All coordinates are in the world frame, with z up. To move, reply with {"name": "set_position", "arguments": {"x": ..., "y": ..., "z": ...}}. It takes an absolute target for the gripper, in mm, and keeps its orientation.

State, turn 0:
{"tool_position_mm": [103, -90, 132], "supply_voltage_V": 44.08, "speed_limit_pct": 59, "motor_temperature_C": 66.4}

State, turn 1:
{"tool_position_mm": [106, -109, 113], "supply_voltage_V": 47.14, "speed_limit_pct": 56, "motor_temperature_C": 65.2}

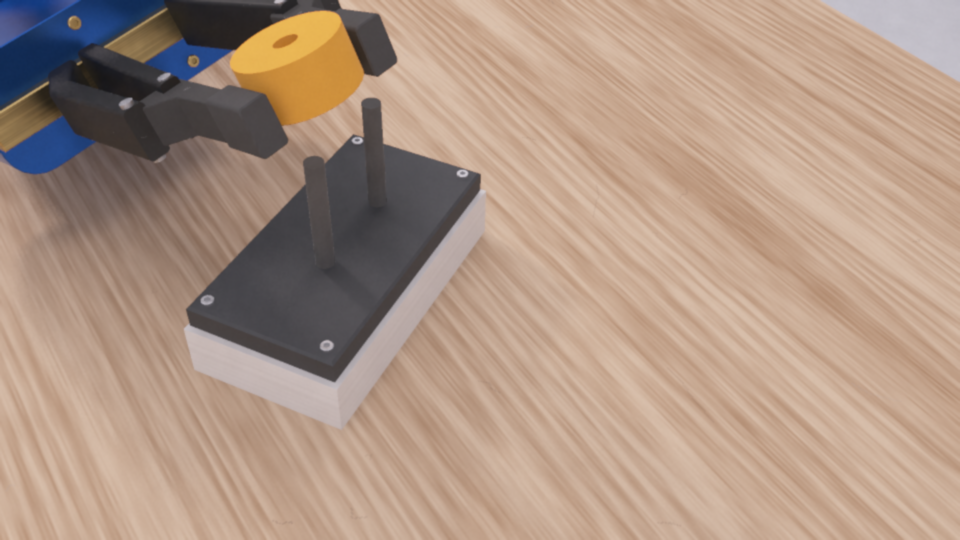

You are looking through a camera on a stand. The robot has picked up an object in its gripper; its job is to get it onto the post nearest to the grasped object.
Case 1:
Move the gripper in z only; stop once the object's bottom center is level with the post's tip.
{"name": "set_position", "arguments": {"x": 106, "y": -109, "z": 86}}

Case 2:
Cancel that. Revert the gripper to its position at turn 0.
{"name": "set_position", "arguments": {"x": 103, "y": -90, "z": 132}}

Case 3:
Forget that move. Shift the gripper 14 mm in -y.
{"name": "set_position", "arguments": {"x": 106, "y": -123, "z": 113}}
